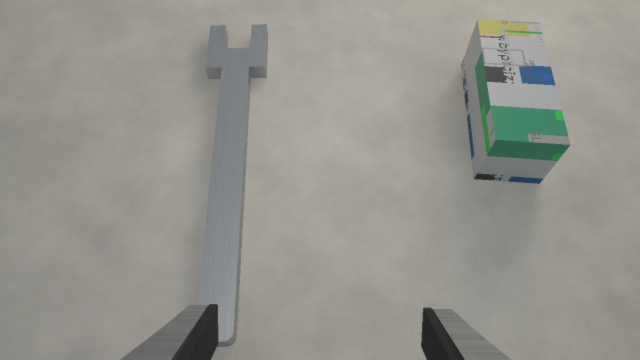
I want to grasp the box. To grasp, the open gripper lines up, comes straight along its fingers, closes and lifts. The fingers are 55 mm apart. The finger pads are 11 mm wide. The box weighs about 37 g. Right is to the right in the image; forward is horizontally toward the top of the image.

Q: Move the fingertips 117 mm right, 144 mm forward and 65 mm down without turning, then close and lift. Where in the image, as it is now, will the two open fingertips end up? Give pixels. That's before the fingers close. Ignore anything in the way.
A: (479, 93) and (577, 94)

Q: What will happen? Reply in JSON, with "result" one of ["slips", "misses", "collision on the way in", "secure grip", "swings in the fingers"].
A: {"result": "secure grip"}
